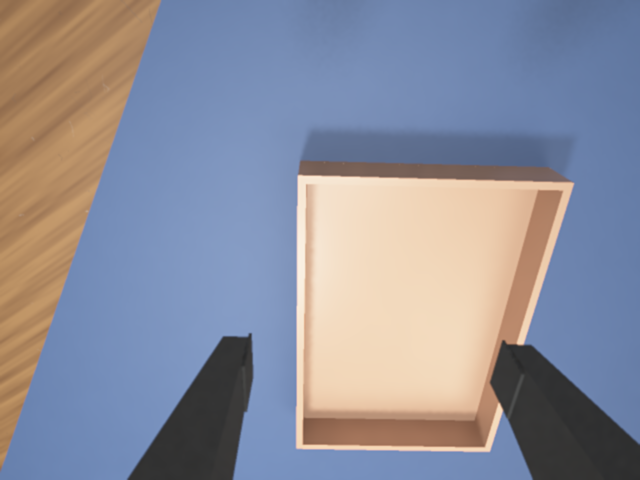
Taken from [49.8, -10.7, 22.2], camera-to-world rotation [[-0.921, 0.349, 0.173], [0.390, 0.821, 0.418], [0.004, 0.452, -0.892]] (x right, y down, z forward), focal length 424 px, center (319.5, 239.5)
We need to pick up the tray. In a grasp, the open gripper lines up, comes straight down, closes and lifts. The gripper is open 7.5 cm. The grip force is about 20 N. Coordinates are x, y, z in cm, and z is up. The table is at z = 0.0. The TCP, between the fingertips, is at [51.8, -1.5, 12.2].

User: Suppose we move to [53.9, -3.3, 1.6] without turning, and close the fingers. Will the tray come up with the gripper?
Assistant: Yes.

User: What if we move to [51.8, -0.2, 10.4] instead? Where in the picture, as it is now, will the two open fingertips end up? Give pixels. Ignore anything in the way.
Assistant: [276, 347] and [485, 353]

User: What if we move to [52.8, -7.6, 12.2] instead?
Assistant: [107, 197] and [404, 207]

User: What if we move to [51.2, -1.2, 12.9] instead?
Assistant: [272, 372] and [526, 379]

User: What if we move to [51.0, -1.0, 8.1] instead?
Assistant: [290, 287] and [478, 293]

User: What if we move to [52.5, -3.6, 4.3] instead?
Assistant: [241, 207] and [405, 213]

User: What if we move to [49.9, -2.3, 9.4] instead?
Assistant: [302, 267] and [514, 274]

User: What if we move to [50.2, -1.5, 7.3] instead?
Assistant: [304, 259] and [489, 265]

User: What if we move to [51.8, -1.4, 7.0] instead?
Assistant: [271, 271] and [450, 277]
